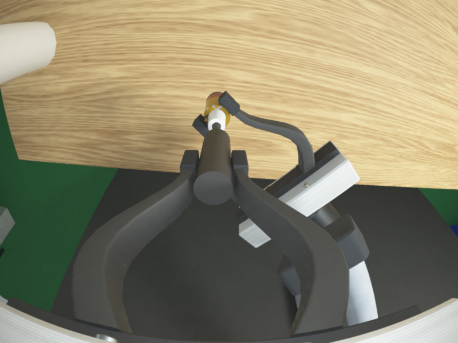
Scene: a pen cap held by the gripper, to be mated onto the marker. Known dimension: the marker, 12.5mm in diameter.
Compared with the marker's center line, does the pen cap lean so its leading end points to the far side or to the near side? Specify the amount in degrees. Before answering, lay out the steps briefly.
If it were straight, the pen cap would be seen about 26° from end-on
It's seen about 21° from end-on
Its tail end leans 26 - 21 = 5° to the near side, so its leading end points to the far side
Answer: Far side, 5 degrees

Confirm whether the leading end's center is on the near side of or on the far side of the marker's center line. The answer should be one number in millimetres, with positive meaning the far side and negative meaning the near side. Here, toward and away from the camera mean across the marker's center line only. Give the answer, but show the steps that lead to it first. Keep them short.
Leading end at (216, 140), marker at (216, 133)
Gap along the axis ≈ 4.3 mm
Pushed straight on, it lands at (216, 137)
Its miss has a component of 4.4 px to the far side
Scale that way ≈ 1.46 px/mm
Offset = 4.4 / 1.46 = 3.0 mm
Answer: 3.0

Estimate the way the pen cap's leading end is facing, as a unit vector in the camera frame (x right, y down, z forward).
[-0.02, -0.46, 0.89]

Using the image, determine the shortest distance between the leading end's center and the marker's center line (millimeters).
3.1 mm
